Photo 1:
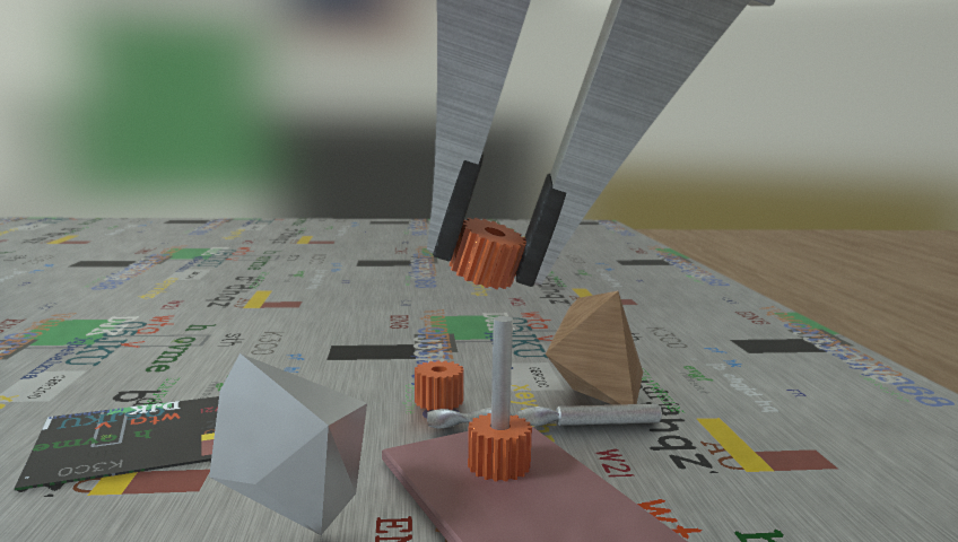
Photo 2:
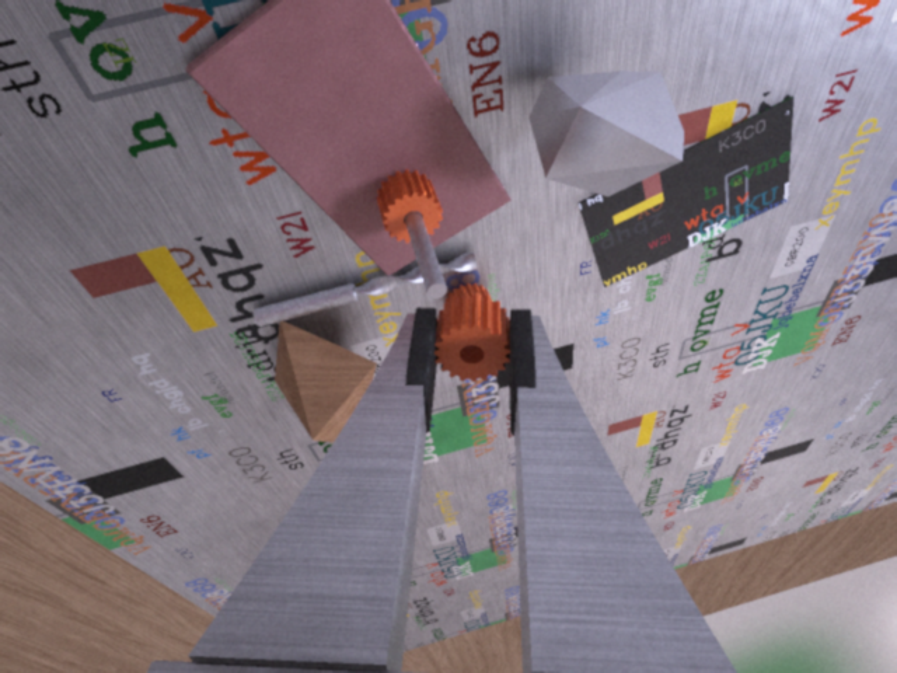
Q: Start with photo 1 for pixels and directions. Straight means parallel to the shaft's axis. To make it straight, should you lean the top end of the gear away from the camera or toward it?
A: away

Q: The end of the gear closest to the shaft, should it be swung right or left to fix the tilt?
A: It should be swung right.

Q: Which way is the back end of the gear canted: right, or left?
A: It's canted right.

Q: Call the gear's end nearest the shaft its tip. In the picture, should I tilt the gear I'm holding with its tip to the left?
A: No

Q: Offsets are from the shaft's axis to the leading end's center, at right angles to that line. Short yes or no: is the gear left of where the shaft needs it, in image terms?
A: Yes

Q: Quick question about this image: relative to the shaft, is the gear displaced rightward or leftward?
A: It's displaced leftward.

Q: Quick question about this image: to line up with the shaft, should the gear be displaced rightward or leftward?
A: It should be displaced rightward.
